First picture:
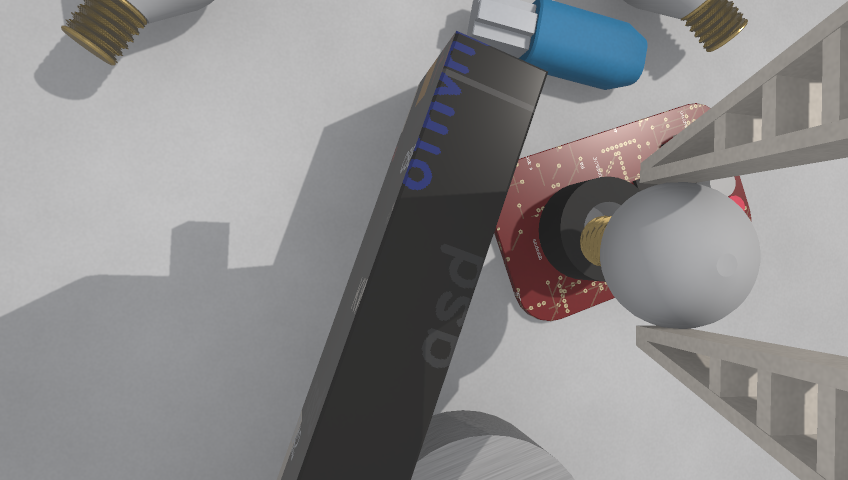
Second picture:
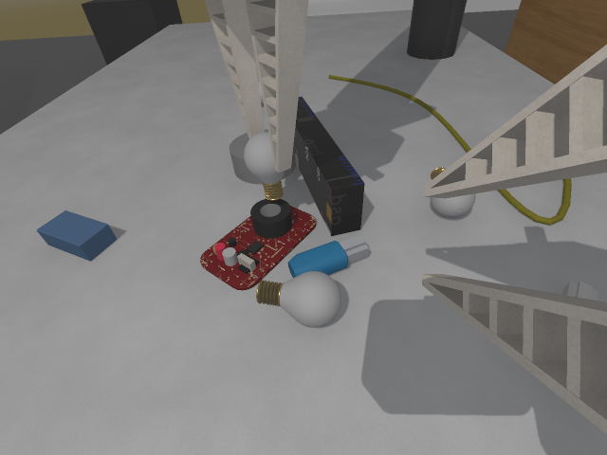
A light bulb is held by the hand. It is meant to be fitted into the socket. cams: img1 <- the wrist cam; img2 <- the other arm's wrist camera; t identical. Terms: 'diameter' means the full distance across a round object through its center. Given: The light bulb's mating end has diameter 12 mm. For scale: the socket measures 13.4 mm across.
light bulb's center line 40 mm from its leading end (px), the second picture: (263, 135)

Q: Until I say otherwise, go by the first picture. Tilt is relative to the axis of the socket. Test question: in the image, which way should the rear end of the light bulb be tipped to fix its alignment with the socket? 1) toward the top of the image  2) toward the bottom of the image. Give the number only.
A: 1

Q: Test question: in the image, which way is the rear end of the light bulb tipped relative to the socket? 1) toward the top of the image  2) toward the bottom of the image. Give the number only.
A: 2
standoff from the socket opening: 7 mm
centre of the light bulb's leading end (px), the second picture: (274, 195)
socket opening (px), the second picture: (270, 210)

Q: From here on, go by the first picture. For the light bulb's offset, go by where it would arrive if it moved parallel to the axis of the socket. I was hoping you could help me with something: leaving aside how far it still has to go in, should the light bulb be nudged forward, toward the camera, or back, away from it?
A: back

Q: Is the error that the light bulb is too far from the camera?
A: No
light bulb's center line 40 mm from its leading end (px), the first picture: (722, 264)
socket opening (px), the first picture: (609, 229)
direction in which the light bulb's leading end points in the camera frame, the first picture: [-0.19, -0.10, 0.98]
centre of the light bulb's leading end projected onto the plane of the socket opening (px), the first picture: (588, 241)
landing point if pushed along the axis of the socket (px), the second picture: (275, 204)

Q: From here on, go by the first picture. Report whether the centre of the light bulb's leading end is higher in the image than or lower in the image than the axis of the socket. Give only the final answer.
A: lower

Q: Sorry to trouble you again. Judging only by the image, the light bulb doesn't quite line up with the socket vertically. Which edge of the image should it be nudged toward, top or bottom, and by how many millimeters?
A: Top, 3 mm
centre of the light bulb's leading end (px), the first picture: (602, 240)

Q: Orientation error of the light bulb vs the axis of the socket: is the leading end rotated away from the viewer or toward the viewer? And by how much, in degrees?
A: away, 1°
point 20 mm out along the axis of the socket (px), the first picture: (658, 225)
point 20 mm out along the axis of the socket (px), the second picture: (266, 184)

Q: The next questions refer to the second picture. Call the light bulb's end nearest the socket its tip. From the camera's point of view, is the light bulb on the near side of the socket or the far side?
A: The far side.

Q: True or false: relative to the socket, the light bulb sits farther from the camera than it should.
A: True
